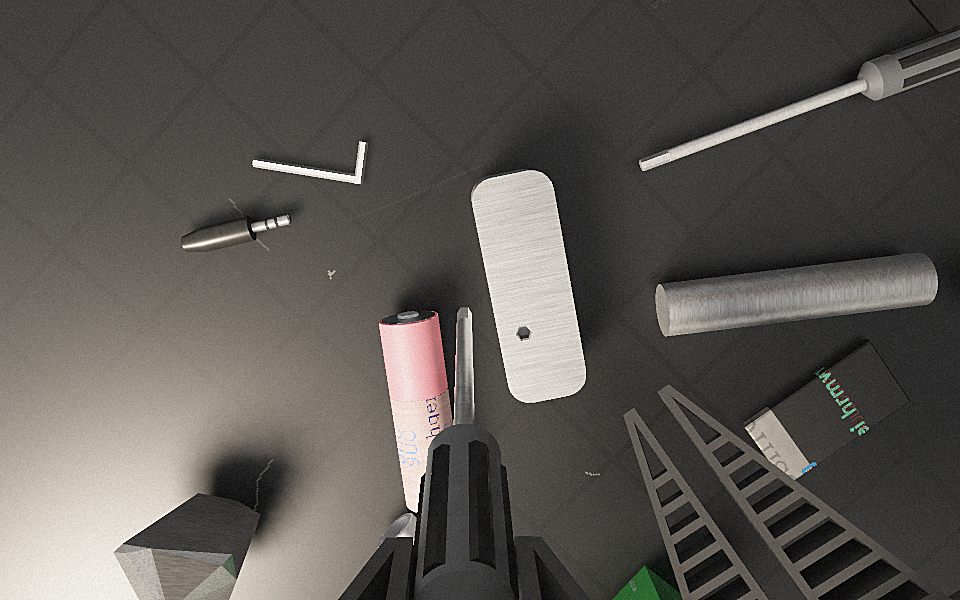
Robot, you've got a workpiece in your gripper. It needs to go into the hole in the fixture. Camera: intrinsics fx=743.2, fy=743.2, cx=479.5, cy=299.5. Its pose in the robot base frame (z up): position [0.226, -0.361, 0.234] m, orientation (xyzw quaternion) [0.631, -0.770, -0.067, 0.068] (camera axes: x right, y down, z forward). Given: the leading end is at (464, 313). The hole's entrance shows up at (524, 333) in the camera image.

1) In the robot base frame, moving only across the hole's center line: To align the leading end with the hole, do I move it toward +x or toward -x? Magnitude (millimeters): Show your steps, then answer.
Move to the right ≈ 19.8 mm, along [-0.19, -0.98, 0.00]
Move toward the bottom of the picture ≈ 13.1 mm, along [-0.98, 0.19, 0.00]
x: 19.8 × -0.19 + 13.1 × -0.98 = -16.6 mm
=> 16.6 mm -x
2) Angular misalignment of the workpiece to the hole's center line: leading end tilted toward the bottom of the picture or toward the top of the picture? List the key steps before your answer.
Leading end at (464, 313)
50 mm back along its center line: (464, 384)
If it were straight, that would be at (464, 359)
The difference has a component of 25.1 px toward the bottom of the picture
At about 4.29 px/mm, that's 25.1 / 4.29 = 5.9 mm
Its rear end leans asin(5.9 / 50) = 7° that way, so its leading end points toward the top of the picture
=> up
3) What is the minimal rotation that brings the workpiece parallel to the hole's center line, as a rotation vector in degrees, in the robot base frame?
[1, 7, 0]
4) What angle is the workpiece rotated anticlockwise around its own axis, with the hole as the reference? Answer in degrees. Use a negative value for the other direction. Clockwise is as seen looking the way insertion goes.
-12
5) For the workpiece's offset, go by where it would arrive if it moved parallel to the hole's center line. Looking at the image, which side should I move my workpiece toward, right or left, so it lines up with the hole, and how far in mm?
Right, 19.8 mm
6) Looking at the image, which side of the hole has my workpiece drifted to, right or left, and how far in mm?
Left, 19.8 mm
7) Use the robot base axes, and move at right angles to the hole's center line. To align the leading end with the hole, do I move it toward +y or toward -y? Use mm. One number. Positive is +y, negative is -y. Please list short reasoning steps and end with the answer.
Move to the right ≈ 19.8 mm, along [-0.19, -0.98, 0.00]
Move toward the bottom of the picture ≈ 13.1 mm, along [-0.98, 0.19, 0.00]
y: 19.8 × -0.98 + 13.1 × 0.19 = -16.9 mm
=> -16.9
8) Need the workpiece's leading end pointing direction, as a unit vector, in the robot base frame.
[0.11, -0.02, -0.99]
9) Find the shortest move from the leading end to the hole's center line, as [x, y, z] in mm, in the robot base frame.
[-16.7, -16.9, 0.0]
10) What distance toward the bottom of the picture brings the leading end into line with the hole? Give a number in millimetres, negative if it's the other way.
13.1
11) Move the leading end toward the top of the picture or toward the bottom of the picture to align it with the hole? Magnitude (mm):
13.1 mm down
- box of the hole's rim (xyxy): [517, 326, 530, 339]
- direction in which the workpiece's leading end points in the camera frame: [-0.02, -0.30, 0.95]
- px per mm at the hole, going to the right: 3.0
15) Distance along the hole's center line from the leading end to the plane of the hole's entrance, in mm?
Hard to tell from nearly end-on: probably 10 to 36 mm. A look from the side would settle it.
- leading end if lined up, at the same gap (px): (532, 356)
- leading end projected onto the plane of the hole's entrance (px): (464, 294)
